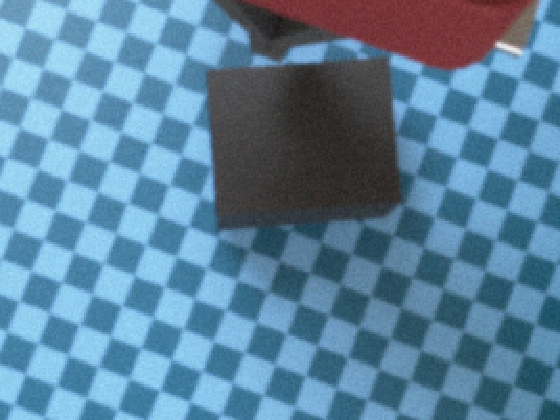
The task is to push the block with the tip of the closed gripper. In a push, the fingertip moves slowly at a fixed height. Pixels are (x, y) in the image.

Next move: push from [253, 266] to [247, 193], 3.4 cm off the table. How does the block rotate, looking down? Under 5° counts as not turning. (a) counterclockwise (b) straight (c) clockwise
c

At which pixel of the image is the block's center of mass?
[299, 146]

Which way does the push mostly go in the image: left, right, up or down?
up
